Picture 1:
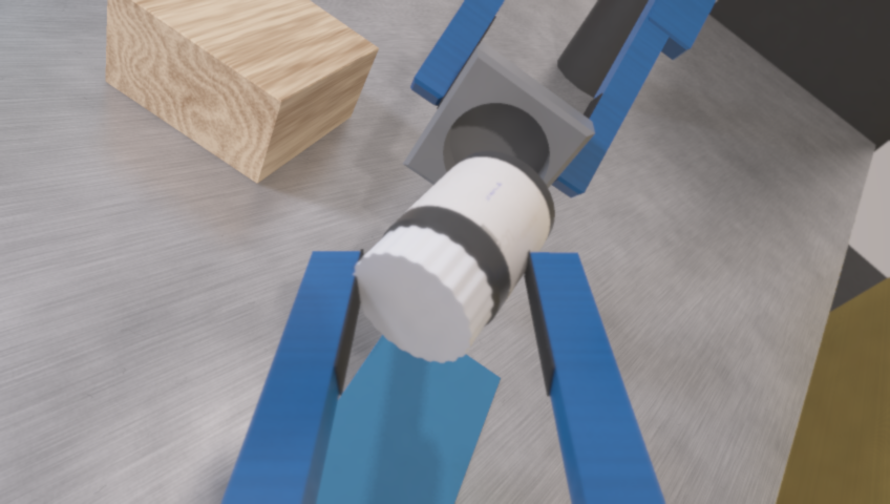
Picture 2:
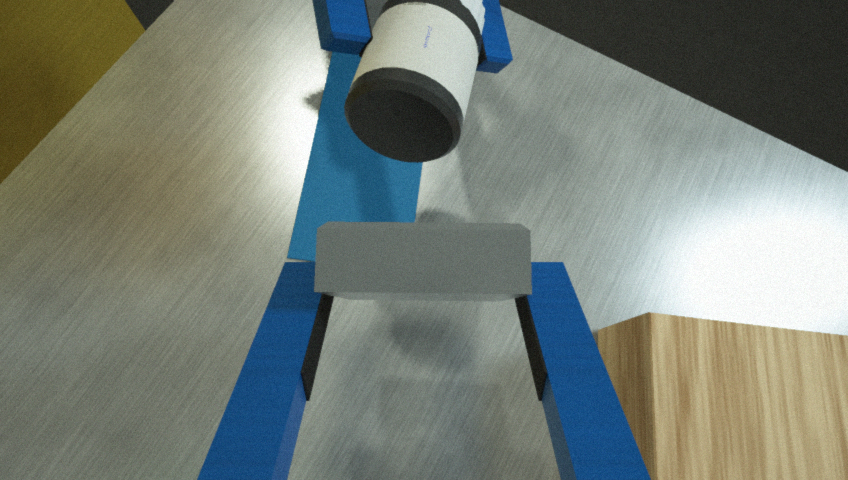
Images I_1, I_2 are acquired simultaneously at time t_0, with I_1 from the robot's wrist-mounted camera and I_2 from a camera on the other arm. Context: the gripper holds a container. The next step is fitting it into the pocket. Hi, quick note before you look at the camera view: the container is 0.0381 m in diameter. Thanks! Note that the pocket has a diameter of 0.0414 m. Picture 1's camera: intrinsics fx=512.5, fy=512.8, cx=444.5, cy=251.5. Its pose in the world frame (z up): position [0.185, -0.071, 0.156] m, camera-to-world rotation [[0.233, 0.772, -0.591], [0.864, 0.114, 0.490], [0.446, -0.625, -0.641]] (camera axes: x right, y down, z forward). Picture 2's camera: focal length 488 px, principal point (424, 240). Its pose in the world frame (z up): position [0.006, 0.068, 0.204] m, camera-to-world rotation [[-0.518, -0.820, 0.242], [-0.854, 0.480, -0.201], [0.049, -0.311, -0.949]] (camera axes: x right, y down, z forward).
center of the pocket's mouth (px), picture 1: (495, 156)
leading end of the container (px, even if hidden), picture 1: (502, 201)
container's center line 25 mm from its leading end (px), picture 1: (466, 242)
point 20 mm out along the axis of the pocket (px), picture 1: (490, 175)
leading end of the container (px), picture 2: (400, 129)
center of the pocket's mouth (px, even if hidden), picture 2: (418, 238)
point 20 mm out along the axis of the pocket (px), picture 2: (419, 175)
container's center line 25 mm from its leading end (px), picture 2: (417, 73)
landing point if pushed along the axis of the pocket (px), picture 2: (398, 238)
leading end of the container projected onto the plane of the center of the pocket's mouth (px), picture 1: (509, 164)
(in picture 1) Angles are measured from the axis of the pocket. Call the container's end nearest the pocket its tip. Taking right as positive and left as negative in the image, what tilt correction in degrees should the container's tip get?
-18°
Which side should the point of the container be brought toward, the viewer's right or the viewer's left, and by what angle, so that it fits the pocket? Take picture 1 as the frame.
The viewer's left, 18°
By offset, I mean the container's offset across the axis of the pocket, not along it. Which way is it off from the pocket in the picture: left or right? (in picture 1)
Right
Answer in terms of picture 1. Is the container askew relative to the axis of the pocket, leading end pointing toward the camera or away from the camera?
toward
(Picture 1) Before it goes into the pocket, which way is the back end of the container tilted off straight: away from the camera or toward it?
The back end is tilted 12° away from the camera.
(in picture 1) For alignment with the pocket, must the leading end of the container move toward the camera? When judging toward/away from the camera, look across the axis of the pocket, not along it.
yes
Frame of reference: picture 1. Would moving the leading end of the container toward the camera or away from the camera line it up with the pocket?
toward
